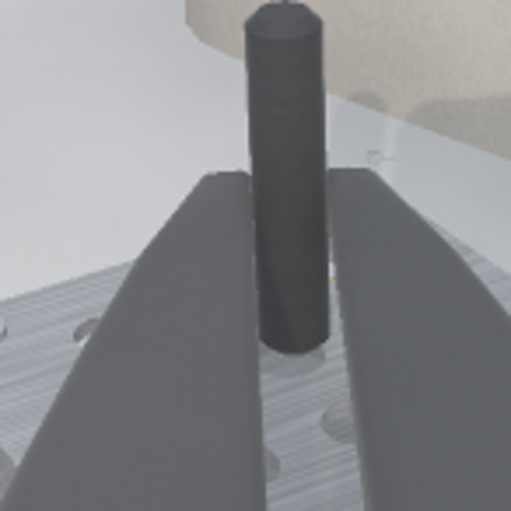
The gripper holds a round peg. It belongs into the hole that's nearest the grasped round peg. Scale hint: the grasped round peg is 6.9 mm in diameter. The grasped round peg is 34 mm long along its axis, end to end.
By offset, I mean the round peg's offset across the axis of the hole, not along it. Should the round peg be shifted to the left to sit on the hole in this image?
Yes
